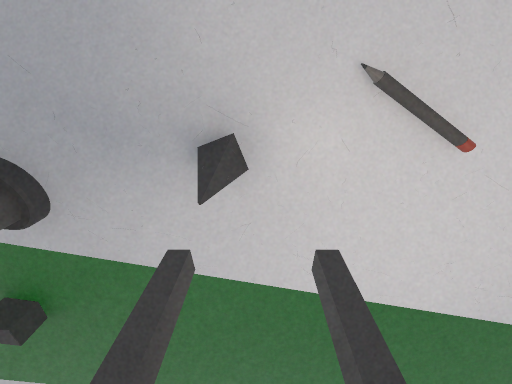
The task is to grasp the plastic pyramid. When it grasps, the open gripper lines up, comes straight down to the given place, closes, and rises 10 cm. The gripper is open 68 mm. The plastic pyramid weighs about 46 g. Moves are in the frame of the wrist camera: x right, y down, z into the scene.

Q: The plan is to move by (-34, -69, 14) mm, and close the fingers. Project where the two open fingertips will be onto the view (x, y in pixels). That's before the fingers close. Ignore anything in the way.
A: (148, 143) and (252, 142)

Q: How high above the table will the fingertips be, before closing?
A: 66 mm

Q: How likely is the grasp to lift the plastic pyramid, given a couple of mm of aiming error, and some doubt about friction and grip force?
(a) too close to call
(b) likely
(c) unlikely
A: c
